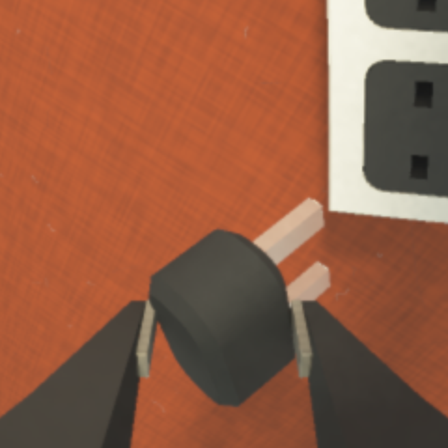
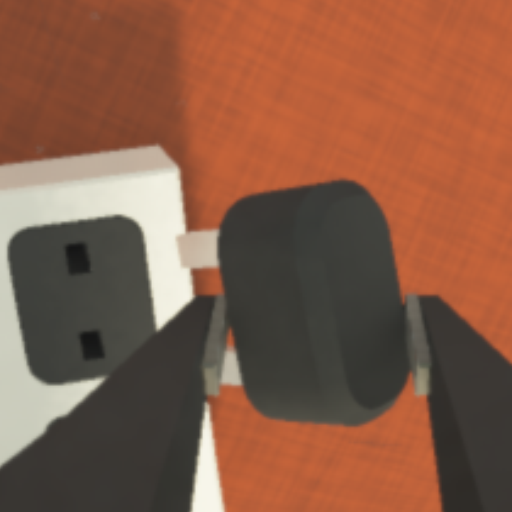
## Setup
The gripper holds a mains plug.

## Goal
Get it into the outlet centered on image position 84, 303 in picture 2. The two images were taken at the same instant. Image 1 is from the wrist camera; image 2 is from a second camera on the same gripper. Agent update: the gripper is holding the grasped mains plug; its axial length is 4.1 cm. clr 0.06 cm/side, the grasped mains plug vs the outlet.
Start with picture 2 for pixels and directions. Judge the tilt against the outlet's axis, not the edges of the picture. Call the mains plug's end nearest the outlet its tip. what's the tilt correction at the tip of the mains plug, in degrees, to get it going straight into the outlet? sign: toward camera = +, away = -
+7°

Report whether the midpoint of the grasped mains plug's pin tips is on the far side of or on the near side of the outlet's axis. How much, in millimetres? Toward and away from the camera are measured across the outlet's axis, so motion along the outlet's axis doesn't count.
Near side, 6.7 mm

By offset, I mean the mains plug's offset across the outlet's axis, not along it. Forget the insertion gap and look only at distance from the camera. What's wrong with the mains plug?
Too close to the camera.

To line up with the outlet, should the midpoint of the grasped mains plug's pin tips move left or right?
Left

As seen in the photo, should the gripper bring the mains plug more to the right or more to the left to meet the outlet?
It should bring it more to the left.

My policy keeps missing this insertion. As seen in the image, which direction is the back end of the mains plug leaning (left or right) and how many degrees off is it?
Right, 34 degrees

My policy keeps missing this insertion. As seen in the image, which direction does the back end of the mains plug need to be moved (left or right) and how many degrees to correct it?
Left, 34 degrees

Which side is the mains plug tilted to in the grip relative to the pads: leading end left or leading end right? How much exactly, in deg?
Left, 49 deg

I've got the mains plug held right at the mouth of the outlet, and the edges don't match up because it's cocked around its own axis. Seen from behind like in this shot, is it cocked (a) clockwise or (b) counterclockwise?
a
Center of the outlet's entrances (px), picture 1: [421, 131]
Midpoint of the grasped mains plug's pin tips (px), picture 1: [321, 243]
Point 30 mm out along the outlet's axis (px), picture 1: [411, 185]
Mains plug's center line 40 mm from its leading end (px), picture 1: [188, 350]
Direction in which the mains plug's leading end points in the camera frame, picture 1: [0.75, -0.50, 0.42]
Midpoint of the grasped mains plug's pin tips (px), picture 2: [195, 307]
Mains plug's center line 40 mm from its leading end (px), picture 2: [364, 302]
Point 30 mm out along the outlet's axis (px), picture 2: [98, 354]
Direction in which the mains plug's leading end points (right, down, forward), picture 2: [-0.75, 0.21, 0.63]
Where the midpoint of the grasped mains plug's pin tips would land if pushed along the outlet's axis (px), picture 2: [157, 245]
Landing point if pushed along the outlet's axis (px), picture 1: [353, 162]

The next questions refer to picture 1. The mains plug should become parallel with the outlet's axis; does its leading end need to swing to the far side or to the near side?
Far side

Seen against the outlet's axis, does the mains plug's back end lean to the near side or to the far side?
Far side
